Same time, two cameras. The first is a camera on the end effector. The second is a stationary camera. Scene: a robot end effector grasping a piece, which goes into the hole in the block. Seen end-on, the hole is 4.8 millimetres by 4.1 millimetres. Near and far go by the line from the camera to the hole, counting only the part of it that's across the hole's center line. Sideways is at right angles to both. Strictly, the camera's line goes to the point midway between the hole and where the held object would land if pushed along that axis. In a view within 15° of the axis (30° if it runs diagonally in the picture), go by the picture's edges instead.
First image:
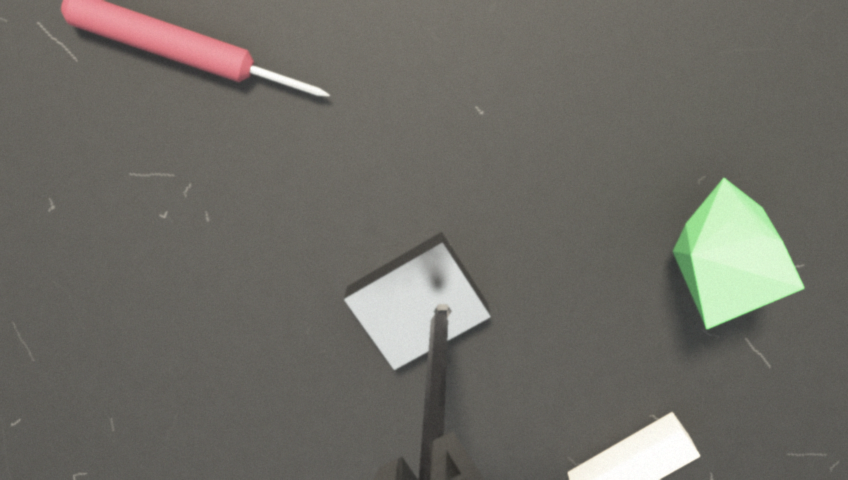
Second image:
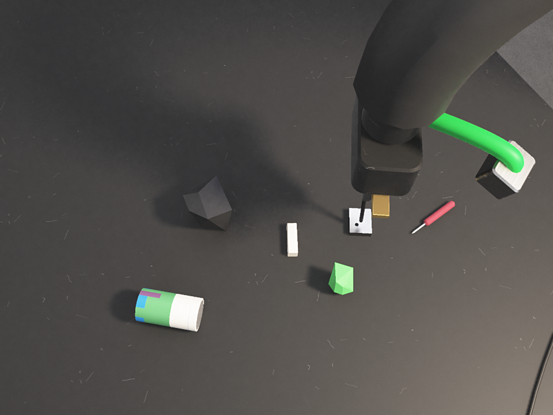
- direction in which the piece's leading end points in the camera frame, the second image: [0.04, 0.53, 0.84]
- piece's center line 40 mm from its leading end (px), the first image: (433, 425)
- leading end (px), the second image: (360, 221)
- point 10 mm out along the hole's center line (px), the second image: (358, 220)
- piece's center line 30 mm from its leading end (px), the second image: (363, 206)
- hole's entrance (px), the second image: (356, 224)
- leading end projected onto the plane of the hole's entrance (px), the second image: (359, 225)
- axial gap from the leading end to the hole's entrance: 11 mm
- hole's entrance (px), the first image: (442, 311)
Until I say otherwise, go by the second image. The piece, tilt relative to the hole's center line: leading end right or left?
right
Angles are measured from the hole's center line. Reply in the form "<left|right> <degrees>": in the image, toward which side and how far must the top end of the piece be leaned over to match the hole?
right 5.2
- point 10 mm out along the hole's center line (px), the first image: (443, 328)
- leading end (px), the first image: (439, 319)
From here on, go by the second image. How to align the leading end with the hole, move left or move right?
left
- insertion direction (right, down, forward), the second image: [-0.03, 0.45, 0.89]
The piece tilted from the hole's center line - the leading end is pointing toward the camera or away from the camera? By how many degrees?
toward, 4.0°
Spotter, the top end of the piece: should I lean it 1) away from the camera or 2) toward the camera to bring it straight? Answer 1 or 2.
2
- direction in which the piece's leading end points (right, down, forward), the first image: [0.05, -0.44, 0.90]
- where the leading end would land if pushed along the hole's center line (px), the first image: (438, 301)
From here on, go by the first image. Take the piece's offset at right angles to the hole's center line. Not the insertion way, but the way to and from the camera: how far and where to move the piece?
3 mm farther from the camera
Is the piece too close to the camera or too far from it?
Too close
